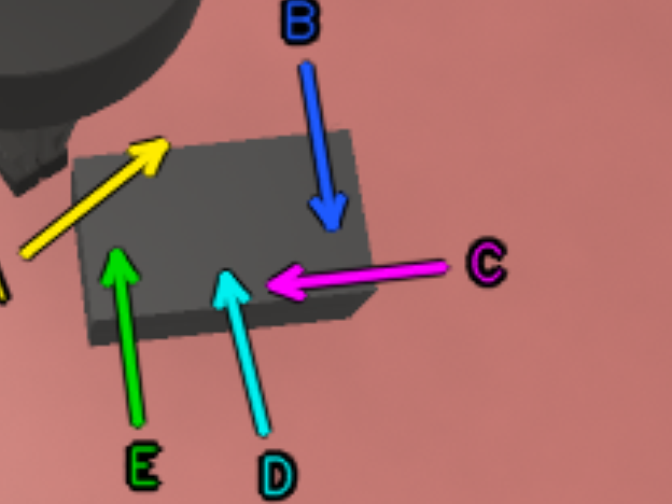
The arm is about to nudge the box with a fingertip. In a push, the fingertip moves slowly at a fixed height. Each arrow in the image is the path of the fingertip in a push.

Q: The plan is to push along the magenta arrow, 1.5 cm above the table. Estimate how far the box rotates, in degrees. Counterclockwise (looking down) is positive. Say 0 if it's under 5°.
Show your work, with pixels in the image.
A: The push goes from (442, 267) to (273, 285).
In the image, it goes mostly left.
The center of mass is at (215, 240).
The push's line passes below the center of mass.
Pushing left, below the center of mass, turns it clockwise.
Answer: -16
